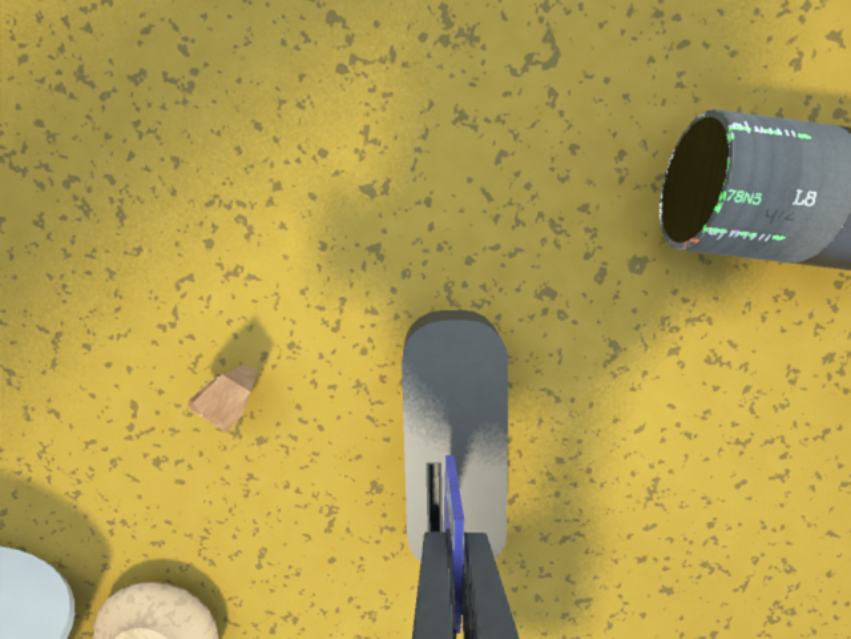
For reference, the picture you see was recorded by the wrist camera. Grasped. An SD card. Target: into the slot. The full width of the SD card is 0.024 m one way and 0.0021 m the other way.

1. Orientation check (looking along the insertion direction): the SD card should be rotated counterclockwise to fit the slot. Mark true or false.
True
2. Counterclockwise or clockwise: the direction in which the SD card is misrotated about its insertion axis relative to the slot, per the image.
clockwise
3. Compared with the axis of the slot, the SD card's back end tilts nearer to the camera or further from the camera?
Nearer
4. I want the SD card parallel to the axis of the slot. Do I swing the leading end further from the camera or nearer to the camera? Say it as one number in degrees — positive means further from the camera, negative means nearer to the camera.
-4
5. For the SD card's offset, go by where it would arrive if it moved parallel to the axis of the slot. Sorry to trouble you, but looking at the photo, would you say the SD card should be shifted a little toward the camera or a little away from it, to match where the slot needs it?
away
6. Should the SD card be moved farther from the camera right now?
Yes
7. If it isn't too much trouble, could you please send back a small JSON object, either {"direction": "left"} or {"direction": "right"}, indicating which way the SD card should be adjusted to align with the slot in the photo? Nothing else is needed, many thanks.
{"direction": "left"}
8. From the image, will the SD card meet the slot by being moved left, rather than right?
Yes
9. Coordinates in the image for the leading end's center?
[448, 500]
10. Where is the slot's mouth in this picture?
[434, 505]
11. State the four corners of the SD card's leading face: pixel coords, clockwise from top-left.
[445, 455], [453, 455], [451, 544], [443, 544]
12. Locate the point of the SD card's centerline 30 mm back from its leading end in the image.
[456, 571]
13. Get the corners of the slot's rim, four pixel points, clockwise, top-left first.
[428, 465], [439, 464], [440, 545], [430, 545]
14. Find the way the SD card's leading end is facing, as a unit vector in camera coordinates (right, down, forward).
[-0.01, -0.13, 0.99]
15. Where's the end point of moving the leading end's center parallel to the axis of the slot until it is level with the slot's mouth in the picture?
[446, 475]
